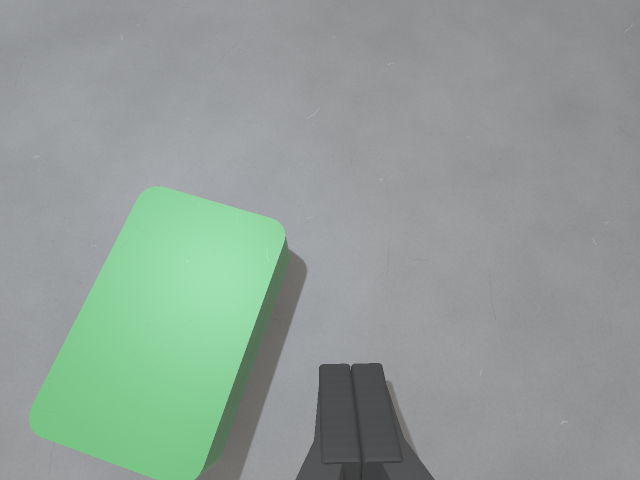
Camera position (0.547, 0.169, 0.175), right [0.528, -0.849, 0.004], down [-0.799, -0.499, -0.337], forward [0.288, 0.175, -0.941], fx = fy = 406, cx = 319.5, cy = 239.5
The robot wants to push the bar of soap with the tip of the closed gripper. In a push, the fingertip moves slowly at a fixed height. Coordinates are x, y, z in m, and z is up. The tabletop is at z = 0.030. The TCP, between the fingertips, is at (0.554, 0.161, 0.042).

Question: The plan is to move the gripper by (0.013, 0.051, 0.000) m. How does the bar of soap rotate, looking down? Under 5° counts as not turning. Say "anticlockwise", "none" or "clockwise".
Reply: anticlockwise

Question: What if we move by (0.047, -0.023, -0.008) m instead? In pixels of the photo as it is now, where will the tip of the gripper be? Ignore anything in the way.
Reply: (471, 295)

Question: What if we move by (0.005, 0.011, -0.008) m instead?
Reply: (327, 349)
